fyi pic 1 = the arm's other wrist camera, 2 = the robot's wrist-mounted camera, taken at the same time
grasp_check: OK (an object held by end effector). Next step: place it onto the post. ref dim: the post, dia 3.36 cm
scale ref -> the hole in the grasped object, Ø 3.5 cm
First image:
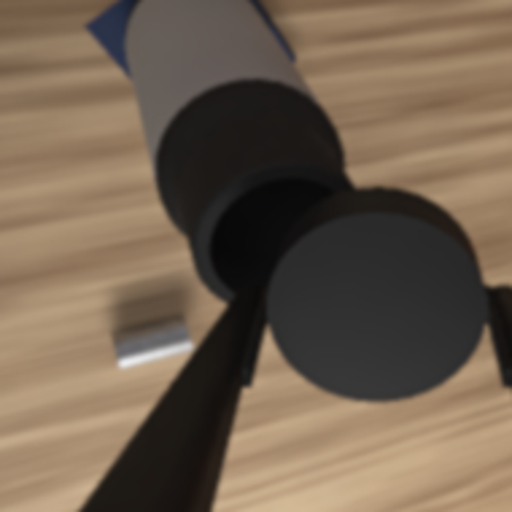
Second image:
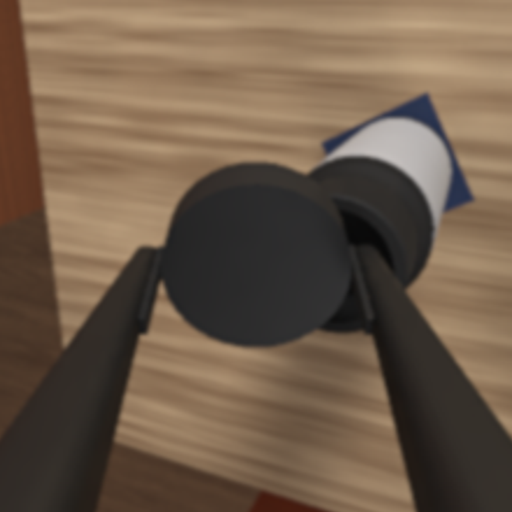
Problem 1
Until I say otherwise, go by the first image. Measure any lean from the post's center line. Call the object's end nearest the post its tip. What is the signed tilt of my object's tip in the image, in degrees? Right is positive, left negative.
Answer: 15°
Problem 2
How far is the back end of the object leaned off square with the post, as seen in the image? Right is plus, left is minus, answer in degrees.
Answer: -15°
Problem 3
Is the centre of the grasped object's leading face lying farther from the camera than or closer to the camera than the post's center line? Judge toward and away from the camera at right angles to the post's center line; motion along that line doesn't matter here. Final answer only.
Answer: farther
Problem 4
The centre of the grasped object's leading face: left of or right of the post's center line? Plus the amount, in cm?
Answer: right, 1.22 cm
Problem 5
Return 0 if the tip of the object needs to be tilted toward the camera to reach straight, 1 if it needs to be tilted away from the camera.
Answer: 0
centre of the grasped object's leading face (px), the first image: (377, 281)
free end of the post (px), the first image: (284, 244)
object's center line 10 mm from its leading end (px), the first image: (377, 309)
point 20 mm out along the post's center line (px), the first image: (313, 310)
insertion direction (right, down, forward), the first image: [-0.33, -0.60, 0.73]
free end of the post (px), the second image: (332, 267)
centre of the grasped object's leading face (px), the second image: (255, 243)
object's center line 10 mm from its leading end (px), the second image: (255, 267)
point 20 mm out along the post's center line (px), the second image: (309, 302)
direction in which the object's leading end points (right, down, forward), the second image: [0.00, -0.50, 0.87]
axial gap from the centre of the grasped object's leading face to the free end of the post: 0.84 cm
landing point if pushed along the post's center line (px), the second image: (268, 232)
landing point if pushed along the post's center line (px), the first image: (362, 256)
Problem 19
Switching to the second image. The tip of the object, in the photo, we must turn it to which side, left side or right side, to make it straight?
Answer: right
